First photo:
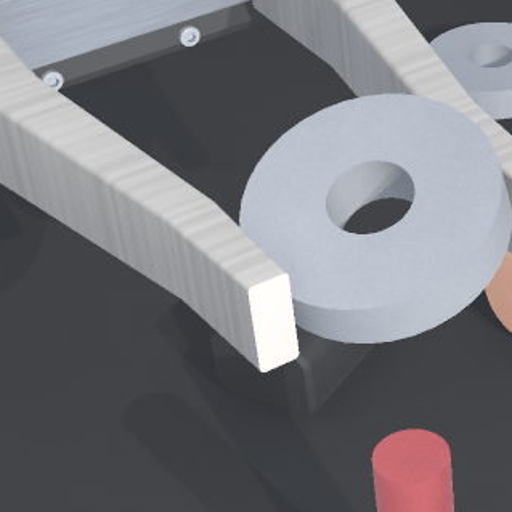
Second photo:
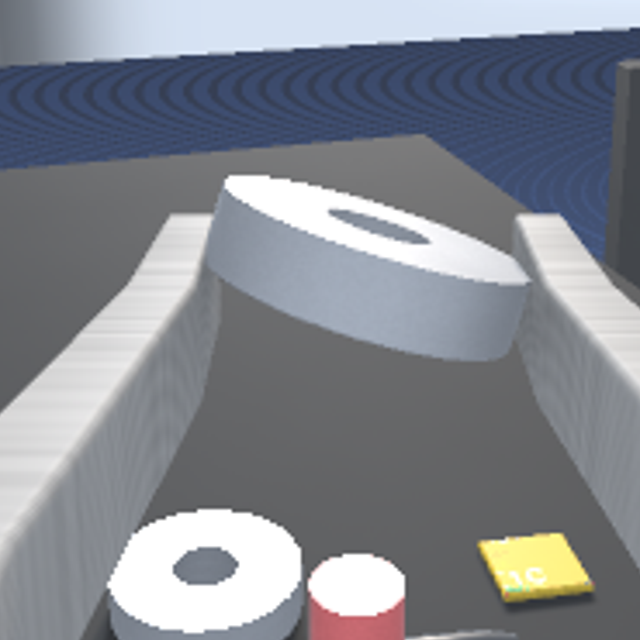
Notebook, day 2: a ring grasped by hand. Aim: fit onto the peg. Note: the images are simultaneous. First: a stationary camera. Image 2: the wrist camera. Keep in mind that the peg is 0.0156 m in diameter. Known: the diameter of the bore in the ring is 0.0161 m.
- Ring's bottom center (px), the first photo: (384, 233)
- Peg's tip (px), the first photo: (411, 455)
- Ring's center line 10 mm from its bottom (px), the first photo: (371, 201)
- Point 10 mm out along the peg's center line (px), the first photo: (407, 418)
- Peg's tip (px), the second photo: (357, 584)
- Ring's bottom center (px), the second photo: (355, 297)
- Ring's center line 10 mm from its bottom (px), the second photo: (375, 234)
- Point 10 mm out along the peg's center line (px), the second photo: (357, 531)
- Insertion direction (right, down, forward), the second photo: [0.00, 0.96, 0.28]
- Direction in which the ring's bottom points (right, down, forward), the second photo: [-0.29, 0.95, 0.09]
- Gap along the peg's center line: 53 mm
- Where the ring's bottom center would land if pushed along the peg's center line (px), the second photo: (354, 599)
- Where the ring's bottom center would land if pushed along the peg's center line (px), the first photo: (403, 444)
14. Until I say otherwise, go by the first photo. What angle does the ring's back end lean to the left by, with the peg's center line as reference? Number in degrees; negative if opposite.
10.0
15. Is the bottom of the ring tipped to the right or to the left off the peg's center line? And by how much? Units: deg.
Right, 10.0 deg
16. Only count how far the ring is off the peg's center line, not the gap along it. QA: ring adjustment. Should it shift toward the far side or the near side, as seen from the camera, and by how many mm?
Near side, 4 mm
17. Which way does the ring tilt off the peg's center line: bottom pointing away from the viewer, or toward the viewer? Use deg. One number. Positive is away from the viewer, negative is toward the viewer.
17.3
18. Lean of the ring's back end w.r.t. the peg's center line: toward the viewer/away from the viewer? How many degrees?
Toward, 17.3 deg
